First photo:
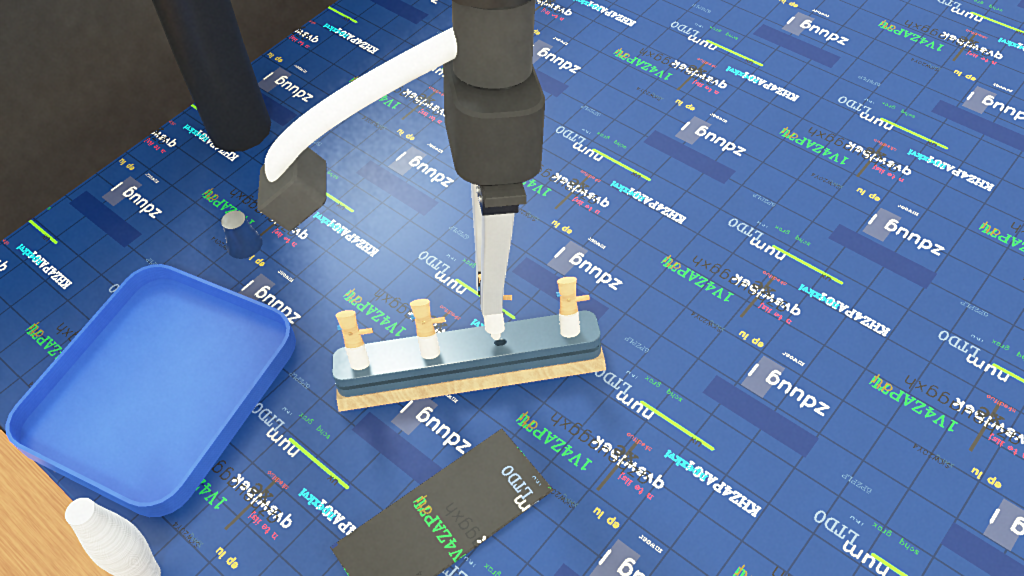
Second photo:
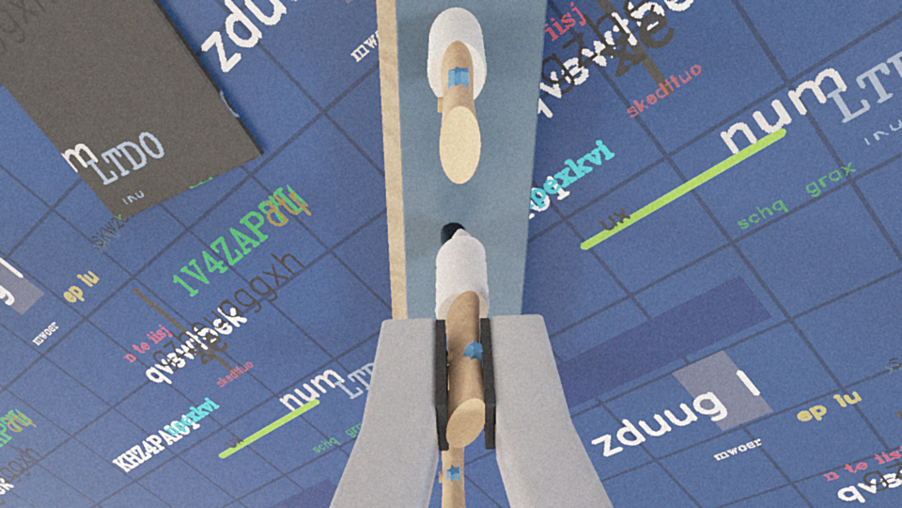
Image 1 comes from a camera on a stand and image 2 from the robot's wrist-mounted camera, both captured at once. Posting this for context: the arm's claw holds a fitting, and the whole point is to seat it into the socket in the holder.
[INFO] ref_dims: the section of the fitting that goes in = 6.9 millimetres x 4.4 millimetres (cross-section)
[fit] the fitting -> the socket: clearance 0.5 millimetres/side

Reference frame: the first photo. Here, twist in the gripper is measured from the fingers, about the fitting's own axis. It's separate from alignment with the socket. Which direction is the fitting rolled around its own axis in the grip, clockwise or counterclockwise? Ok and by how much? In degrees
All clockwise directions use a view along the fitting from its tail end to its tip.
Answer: clockwise, 19°
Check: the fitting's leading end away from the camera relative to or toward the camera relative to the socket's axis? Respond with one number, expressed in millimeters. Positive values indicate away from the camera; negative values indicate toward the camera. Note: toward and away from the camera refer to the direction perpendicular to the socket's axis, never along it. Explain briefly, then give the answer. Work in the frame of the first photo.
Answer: The first photo: tip at (496, 339), socket at (500, 342)
The second photo: tip at (460, 234), socket at (453, 237)
Let g be the gap along the axis, d the offset away from the first photo's camera, and s the offset to the right in the first photo
s ≈ -2.2 mm
In the first photo it looks 2.4 mm out along the axis: 0.68 g + 0.73 d = 2.4
In the second photo it looks 1.5 mm across the axis (right is positive): 1.0 d - 0.04 s = 1.5
Solving: g = 2.0 mm, d = 1.4 mm
Answer: 1.4
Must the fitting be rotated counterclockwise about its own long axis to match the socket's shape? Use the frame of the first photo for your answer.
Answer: yes
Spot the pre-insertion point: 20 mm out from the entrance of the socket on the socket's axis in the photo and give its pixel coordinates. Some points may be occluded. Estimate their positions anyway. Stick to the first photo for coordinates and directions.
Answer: (497, 321)
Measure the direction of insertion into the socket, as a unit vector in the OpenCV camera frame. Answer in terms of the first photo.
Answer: [0.09, 0.72, 0.69]
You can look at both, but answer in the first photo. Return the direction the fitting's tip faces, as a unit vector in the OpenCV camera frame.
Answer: [0.09, 0.72, 0.69]
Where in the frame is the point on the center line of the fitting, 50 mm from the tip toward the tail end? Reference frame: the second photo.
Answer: (465, 393)
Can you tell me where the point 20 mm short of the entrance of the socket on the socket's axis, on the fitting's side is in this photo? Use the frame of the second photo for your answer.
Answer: (454, 289)
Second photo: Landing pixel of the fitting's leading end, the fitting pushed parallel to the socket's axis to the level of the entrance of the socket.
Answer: (459, 229)
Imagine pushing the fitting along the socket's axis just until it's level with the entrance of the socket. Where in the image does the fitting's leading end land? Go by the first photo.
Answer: (496, 341)
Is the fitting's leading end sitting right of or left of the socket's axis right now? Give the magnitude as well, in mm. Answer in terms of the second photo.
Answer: right, 1.5 mm
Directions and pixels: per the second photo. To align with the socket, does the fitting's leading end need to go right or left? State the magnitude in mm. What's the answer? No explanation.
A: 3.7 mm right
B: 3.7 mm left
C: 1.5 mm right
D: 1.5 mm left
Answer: D
